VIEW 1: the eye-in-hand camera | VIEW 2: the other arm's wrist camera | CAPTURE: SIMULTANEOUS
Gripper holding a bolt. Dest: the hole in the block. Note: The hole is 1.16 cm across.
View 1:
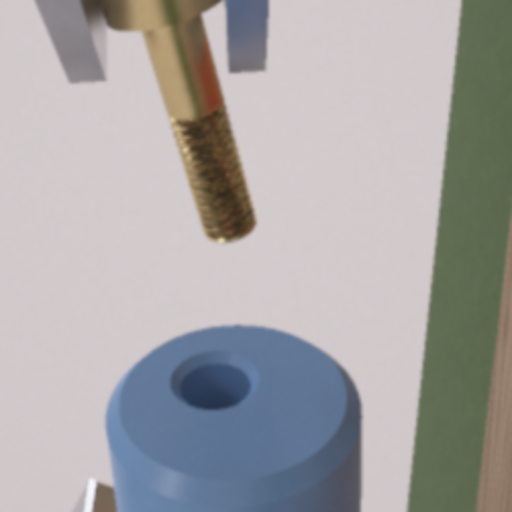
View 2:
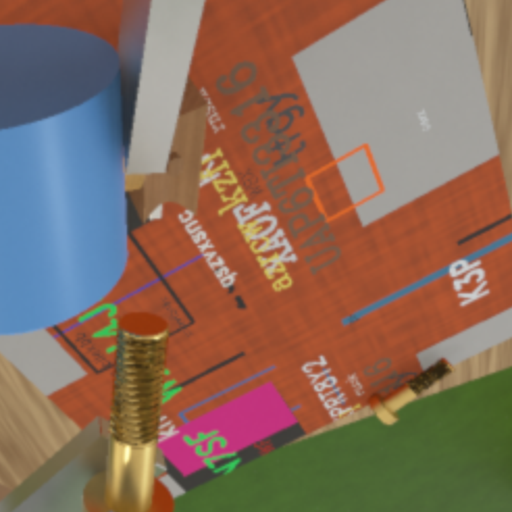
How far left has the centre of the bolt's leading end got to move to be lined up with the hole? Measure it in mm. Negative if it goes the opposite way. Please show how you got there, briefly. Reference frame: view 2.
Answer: Tip at [143, 323], hole at [29, 274]
Gap along the axis ≈ 17.0 mm
Pushed straight in, it lands at [141, 249]
Its miss has a component of 113.2 px right
Scale that way ≈ 5.82 px/mm
Offset = 113.2 / 5.82 = 19.5 mm
So: 19.5

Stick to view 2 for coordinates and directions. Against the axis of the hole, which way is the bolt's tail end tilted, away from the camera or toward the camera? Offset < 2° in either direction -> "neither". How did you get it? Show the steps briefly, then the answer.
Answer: Tip at [143, 323]
30 mm back along its center line: [132, 452]
If it were straight, that would be at [146, 432]
The difference has a component of 21.4 px toward the camera
At about 3.84 px/mm, that's 21.4 / 3.84 = 5.6 mm
Its tail end leans asin(5.6 / 30) = 11° that way, so its tip points away from the camera
So: Toward

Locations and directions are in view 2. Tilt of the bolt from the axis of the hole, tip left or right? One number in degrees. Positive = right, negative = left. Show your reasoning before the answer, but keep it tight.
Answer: Tip at [143, 323]
30 mm back along its center line: [132, 452]
If it were straight, that would be at [146, 432]
The difference has a component of 16.9 px left
At about 4.9 px/mm, that's 16.9 / 4.9 = 3.4 mm
Its tail end leans asin(3.4 / 30) = 7° that way, so its tip points right
So: 7

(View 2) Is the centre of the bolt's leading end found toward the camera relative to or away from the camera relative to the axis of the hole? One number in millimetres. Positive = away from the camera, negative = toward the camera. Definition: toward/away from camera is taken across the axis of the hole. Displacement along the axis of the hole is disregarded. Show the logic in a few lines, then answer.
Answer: View 2: tip at [143, 323], hole at [29, 274]
View 1: tip at [230, 227], hole at [214, 378]
Let g be the gap along the axis, d the offset away from view 2's camera, and s the offset to the right in view 2
s ≈ 19.4 mm
In view 2 it looks 11.9 mm out along the axis: 0.8 g - 0.59 d + 0.06 s = 11.9
In view 1 it looks 4.9 mm across the axis (right is positive): 1.0 d = 4.9
Solving: g = 17.0 mm, d = 4.9 mm
So: 4.9

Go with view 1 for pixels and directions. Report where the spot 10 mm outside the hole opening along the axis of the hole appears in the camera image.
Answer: [210, 327]

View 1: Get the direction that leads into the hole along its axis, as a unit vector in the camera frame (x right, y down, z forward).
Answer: [0.06, 0.93, 0.37]

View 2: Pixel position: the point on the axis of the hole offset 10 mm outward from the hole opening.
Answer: [35, 319]

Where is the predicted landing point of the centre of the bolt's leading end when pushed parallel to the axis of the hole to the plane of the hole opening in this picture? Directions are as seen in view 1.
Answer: [235, 308]

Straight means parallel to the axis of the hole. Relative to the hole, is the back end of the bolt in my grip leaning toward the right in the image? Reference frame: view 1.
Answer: No

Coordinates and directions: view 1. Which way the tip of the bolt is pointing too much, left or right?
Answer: It points too much to the right.
